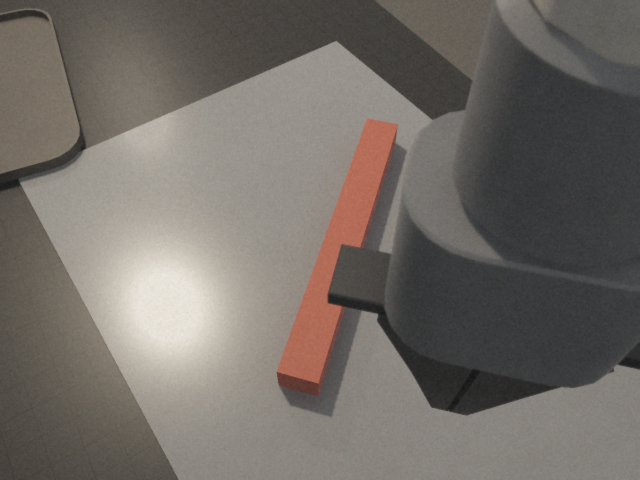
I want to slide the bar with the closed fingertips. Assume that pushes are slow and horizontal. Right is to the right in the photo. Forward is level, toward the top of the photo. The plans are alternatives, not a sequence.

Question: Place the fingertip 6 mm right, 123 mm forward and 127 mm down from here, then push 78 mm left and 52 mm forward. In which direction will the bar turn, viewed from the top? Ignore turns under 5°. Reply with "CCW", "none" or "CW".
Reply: CW

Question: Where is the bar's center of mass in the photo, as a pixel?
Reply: (346, 237)

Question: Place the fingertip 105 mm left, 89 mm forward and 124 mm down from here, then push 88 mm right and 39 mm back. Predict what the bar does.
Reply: It slides, and turns counterclockwise by about 25° (seen from above).

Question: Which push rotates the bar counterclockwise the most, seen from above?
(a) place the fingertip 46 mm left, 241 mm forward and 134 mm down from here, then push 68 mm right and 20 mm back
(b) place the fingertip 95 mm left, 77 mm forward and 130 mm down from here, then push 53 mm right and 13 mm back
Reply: (b)

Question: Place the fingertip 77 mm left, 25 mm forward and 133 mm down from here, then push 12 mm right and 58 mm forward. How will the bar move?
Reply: It slides along with almost no turn.

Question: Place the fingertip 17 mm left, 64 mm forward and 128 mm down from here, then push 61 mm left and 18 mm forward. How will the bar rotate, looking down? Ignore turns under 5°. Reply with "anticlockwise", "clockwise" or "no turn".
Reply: clockwise

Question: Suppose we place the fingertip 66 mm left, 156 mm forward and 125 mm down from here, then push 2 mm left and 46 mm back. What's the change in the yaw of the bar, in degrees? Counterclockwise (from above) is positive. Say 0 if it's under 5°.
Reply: 0

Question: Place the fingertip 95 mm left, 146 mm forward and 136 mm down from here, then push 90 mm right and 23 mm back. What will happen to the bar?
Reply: It slides, and turns counterclockwise by about 30° (seen from above).

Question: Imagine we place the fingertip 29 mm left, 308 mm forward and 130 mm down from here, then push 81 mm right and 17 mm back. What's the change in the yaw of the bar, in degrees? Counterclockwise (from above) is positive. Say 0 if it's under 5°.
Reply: -17

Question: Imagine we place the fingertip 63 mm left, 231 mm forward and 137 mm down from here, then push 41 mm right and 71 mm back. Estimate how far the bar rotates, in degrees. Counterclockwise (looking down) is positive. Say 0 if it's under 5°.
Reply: 0

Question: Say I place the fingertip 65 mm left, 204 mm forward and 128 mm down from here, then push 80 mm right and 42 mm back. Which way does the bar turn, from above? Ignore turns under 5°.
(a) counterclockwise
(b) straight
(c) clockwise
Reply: c
